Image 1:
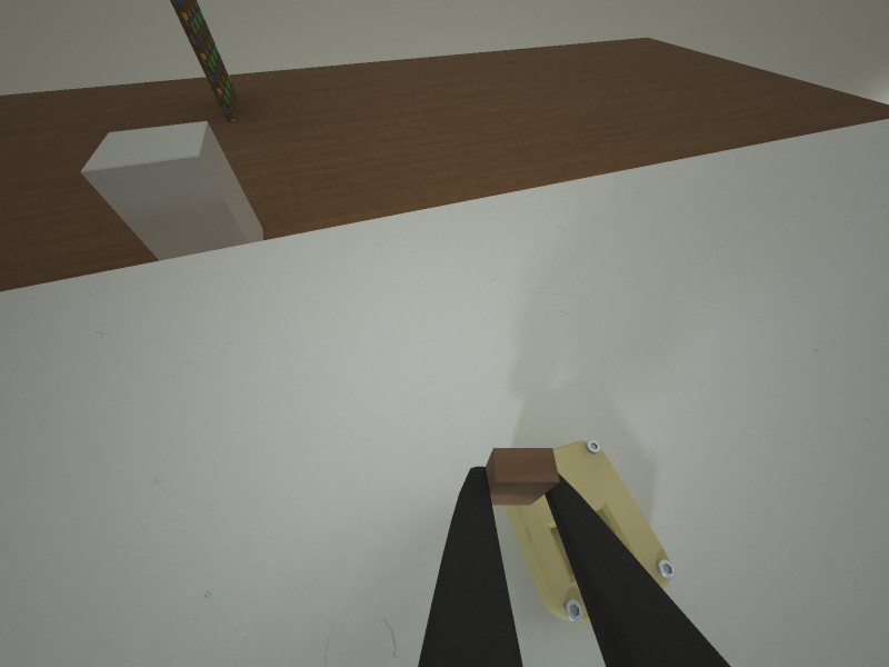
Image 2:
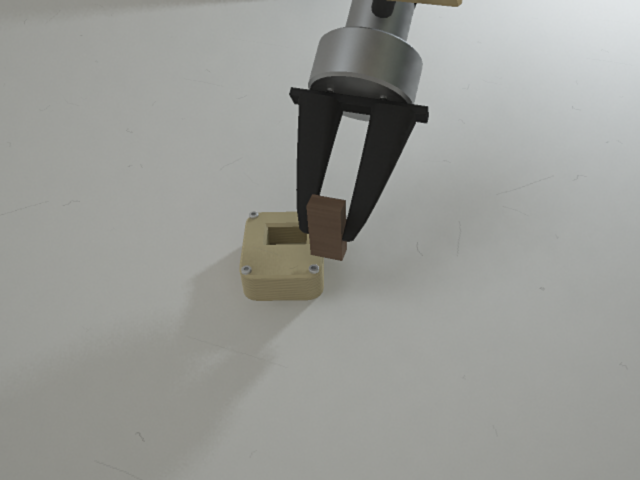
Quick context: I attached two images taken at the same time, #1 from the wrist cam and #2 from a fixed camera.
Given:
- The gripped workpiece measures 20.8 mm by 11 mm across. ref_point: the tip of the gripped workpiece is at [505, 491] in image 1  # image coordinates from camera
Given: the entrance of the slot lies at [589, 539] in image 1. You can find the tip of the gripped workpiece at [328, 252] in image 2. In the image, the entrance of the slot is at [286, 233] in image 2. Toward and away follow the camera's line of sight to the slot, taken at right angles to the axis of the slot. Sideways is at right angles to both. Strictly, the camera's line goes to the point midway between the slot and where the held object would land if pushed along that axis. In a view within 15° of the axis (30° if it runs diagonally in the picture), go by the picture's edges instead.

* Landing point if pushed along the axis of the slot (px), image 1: [502, 495]
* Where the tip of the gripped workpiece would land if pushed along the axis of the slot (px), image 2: [329, 261]
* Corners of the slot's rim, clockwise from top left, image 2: [267, 225], [307, 224], [306, 242], [265, 242]
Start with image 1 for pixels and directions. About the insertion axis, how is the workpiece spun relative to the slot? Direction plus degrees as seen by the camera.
CW 17°
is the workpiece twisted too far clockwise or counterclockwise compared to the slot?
clockwise
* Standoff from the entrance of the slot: 9 mm
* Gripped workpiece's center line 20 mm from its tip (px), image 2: [327, 229]
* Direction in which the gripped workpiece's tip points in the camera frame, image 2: [0.05, 0.71, 0.70]
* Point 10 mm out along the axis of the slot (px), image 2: [285, 222]
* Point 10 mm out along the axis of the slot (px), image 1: [598, 537]
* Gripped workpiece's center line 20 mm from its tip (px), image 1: [513, 480]
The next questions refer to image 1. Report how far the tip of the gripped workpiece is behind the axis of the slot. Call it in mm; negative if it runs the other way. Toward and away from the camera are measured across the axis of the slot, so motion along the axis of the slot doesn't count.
-25
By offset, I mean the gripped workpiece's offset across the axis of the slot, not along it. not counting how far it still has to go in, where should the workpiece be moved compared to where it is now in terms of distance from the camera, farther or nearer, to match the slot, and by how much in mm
farther, 25 mm
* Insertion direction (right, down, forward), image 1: [0.00, 0.61, 0.79]
